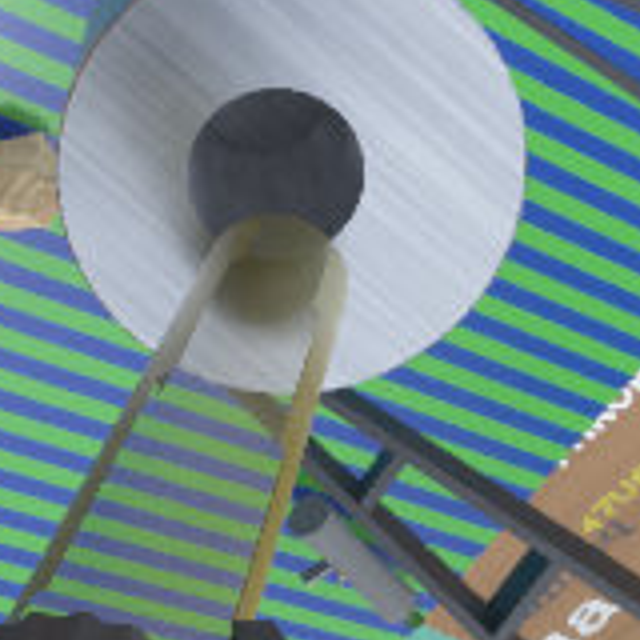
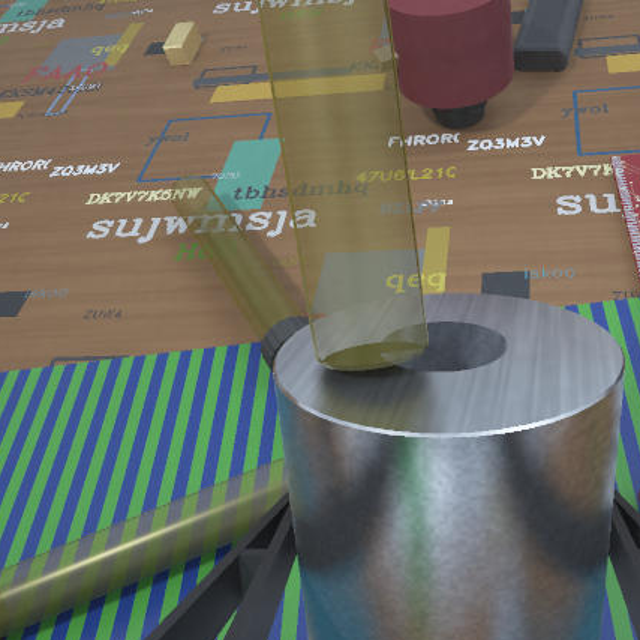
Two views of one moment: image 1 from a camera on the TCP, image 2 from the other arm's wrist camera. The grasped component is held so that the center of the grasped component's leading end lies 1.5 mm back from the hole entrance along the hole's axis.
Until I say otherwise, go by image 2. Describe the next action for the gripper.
Tilt the grasped component's back end 4.5 deg to the right and 8.7 deg toward the viewer, pivoting on its tip. Move the grasped component 11.1 mm to the right and 6.4 mm away from the viewer. Then push it straight in.
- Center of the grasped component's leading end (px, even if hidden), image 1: (276, 282)
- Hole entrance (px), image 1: (275, 175)
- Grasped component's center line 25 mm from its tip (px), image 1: (247, 351)
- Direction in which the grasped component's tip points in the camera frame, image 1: [0.21, -0.29, 0.93]
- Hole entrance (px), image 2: (443, 344)
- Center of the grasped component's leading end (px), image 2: (373, 355)
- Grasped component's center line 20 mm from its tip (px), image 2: (354, 223)
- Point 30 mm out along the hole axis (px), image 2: (438, 154)
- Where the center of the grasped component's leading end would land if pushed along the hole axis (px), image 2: (373, 364)
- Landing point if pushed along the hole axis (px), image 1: (275, 278)
